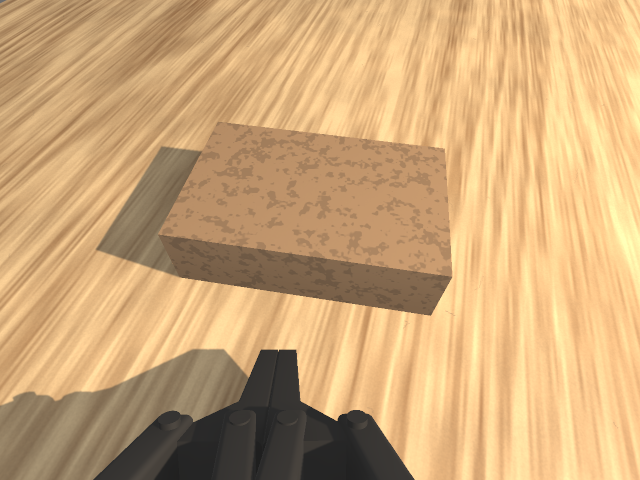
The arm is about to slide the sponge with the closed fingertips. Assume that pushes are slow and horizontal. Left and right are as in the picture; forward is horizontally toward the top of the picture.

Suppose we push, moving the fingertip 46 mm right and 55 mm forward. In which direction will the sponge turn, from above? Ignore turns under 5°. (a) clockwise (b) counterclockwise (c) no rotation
b

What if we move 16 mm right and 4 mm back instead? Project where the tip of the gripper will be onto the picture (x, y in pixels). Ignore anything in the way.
(330, 391)
